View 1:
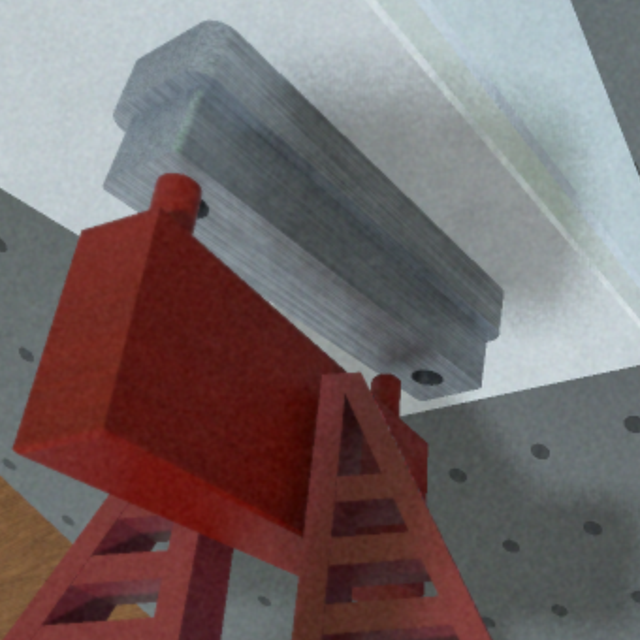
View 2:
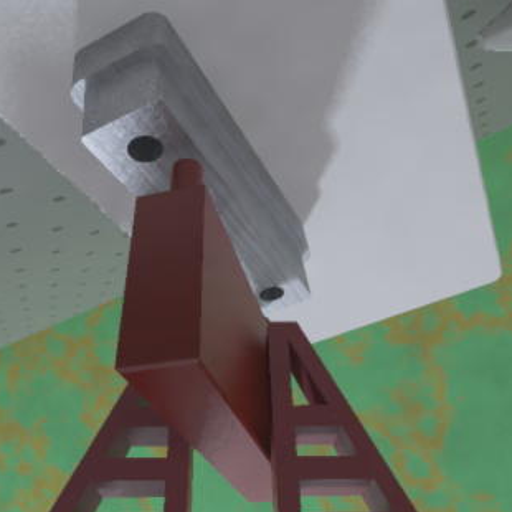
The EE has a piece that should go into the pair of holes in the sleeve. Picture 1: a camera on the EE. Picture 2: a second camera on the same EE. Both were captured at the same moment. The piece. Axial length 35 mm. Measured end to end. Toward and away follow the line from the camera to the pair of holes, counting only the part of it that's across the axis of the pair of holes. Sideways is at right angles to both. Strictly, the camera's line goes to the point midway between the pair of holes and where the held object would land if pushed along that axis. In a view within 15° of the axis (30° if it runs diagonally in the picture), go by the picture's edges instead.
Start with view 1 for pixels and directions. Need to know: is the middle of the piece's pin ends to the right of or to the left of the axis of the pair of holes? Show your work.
Leading end at [302, 299], pair of holes at [325, 304]
Gap along the axis ≈ 1.9 mm
Pushed straight in, it lands at [305, 287]
Its miss has a component of 23.9 px to the left
Scale that way ≈ 7.43 px/mm
Offset = 23.9 / 7.43 = 3.2 mm
Final answer: left
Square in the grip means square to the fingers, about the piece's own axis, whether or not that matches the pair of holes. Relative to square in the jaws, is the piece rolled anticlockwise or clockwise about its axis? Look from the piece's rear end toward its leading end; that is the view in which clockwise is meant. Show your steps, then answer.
Across its leading end, its midline runs from [287, 303] to [316, 295]
Square in the fingers, that would run from [285, 300] to [318, 298]
So it's rolled about 15° anticlockwise
Final answer: anticlockwise
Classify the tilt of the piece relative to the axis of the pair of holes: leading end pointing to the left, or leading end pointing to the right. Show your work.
Leading end at [302, 299]
30 mm back along its center line: [276, 503]
If it were straight, that would be at [249, 506]
The difference has a component of 25.2 px to the right
At about 8.82 px/mm, that's 25.2 / 8.82 = 2.9 mm
Its rear end leans asin(2.9 / 30) = 6° that way, so its leading end points to the left
Final answer: left
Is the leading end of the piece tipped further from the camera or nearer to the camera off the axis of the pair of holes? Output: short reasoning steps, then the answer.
If it were straight, the piece would be seen about 59° from end-on
It's seen about 55° from end-on
Its rear end leans 59 - 55 = 4° nearer to the camera, so its leading end points further from the camera
Final answer: further
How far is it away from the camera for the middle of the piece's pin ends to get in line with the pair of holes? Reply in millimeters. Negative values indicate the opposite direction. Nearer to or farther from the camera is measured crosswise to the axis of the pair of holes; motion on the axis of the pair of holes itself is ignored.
3.2
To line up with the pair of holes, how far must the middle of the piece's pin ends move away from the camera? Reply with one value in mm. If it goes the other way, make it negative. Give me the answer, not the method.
3.2
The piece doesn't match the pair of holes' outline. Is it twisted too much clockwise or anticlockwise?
clockwise
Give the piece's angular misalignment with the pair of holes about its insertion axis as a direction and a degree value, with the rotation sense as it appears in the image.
clockwise 11 deg
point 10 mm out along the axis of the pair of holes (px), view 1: [311, 365]
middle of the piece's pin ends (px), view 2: [229, 256]
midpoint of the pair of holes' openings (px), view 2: [219, 234]
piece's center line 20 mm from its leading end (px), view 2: [230, 357]
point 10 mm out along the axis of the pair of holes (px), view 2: [225, 280]
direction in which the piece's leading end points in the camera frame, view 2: [-0.01, -0.79, 0.62]
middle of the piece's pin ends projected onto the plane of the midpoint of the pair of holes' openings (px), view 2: [228, 247]
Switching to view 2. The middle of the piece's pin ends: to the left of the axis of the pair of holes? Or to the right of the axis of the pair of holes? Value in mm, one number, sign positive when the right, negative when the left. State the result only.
1.2
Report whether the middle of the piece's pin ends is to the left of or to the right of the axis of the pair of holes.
right
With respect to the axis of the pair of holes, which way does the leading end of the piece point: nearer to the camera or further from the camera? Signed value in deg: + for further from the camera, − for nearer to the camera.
-1
